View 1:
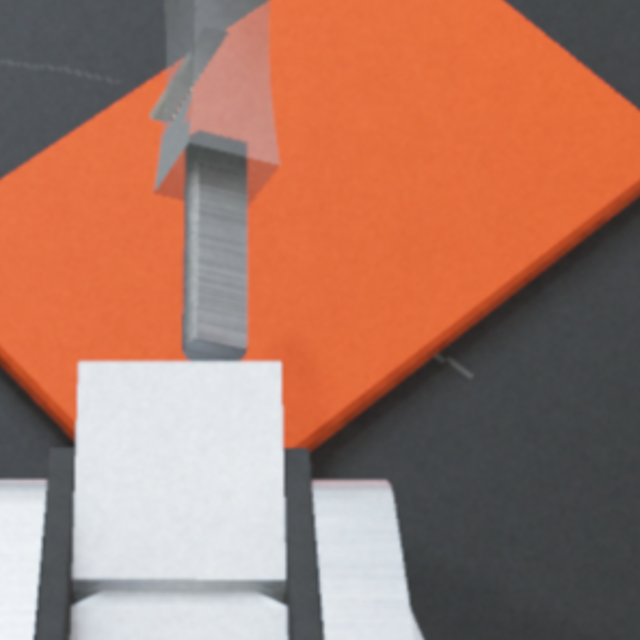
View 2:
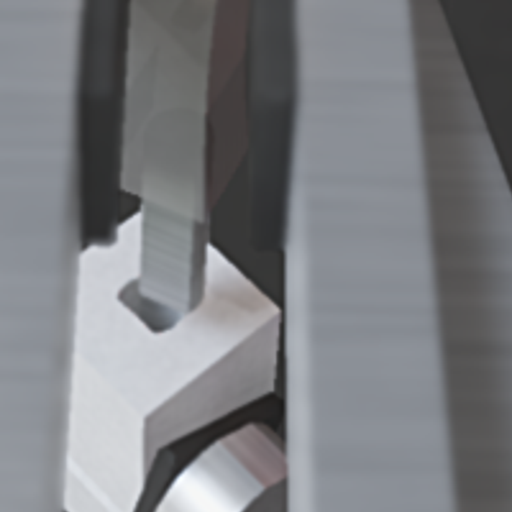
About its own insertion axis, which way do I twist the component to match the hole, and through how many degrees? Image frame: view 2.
Clockwise, through 22 degrees.

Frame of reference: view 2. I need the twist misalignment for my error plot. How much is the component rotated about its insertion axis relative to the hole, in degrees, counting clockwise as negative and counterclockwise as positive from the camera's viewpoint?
22°

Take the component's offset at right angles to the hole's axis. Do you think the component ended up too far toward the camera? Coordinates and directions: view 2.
Yes

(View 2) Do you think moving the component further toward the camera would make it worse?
Yes

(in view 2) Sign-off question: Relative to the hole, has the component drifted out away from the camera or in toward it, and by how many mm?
In toward the camera, 2.0 mm

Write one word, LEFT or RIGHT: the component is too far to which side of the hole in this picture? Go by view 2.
RIGHT

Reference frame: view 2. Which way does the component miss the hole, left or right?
right
